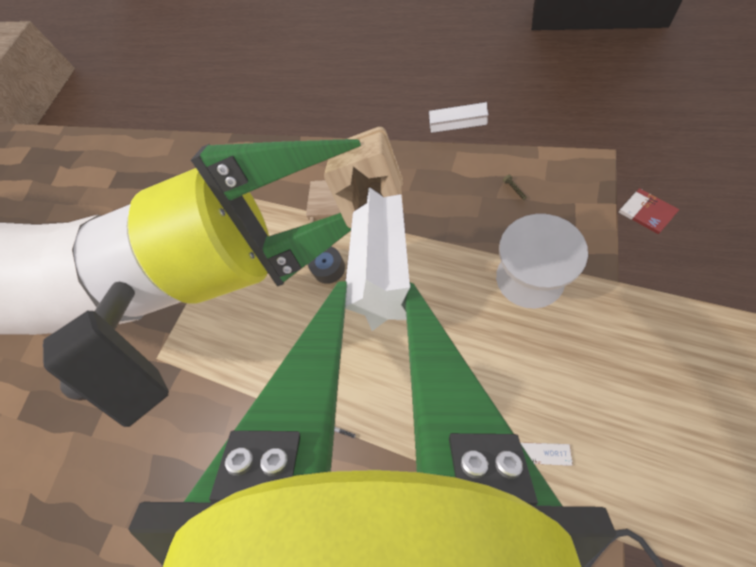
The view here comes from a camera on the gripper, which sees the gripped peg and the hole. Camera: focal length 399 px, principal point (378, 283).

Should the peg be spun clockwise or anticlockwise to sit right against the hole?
clockwise
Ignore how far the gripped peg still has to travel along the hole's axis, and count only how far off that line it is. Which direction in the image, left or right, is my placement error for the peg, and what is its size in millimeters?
Right, 9 mm
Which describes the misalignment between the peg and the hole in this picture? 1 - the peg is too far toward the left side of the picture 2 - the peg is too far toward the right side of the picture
2
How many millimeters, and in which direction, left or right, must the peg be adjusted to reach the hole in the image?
9 mm, left
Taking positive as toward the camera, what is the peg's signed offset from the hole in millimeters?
+4 mm
